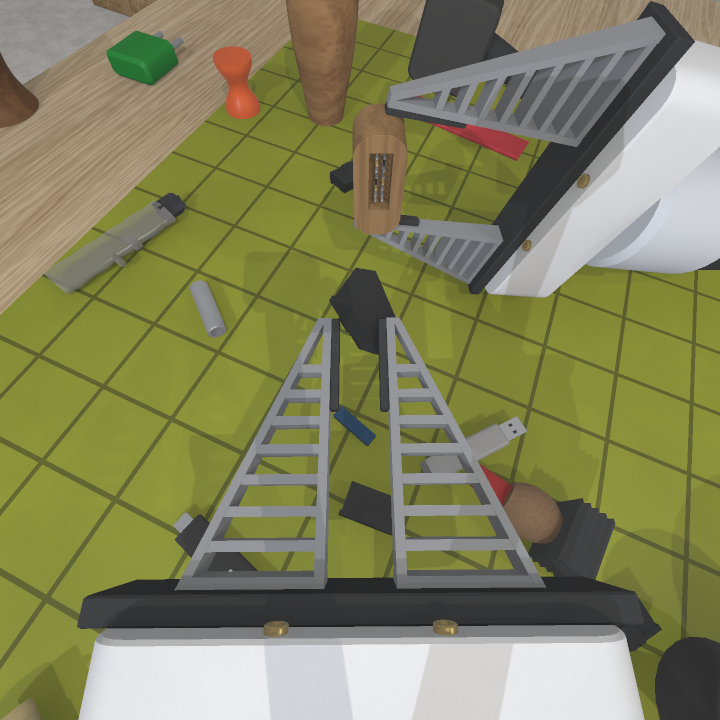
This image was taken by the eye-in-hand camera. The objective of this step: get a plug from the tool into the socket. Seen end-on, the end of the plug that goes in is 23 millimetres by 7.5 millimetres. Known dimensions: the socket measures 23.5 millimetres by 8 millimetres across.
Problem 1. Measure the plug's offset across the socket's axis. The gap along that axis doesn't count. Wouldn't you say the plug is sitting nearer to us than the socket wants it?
No
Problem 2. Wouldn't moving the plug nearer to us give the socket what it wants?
Yes
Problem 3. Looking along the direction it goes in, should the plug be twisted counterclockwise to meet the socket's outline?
No.
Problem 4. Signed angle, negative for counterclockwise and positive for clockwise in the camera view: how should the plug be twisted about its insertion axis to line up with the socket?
23.3°
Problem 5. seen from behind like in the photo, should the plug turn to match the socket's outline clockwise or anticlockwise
clockwise
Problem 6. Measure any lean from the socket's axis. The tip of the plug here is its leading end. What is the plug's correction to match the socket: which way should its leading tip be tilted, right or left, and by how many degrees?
Left, 31.4 degrees
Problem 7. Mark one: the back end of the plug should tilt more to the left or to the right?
right
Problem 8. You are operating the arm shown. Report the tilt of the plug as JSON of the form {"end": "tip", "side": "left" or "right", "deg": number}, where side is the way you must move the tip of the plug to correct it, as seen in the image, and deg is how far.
{"end": "tip", "side": "left", "deg": 31.4}
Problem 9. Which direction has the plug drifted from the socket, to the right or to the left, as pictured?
It has drifted to the left.
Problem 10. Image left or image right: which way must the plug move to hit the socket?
Image right
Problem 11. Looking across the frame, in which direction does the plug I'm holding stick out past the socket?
To the left.
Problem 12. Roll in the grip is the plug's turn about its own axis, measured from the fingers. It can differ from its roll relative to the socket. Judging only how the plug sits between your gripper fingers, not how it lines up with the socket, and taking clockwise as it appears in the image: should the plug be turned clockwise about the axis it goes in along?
Yes
